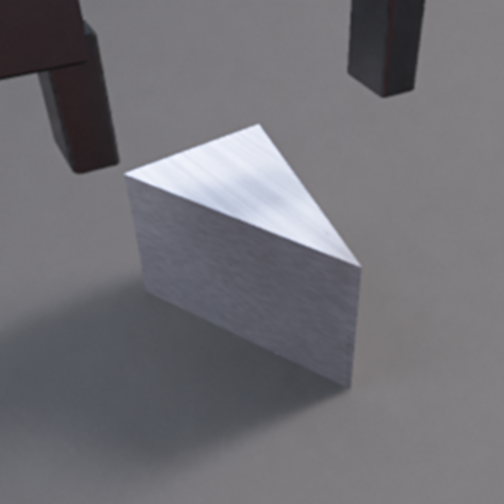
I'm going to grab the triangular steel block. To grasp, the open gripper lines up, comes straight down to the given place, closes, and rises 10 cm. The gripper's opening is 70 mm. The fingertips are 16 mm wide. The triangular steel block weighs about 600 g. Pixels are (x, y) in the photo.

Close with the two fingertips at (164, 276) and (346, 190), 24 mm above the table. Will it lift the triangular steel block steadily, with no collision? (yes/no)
yes
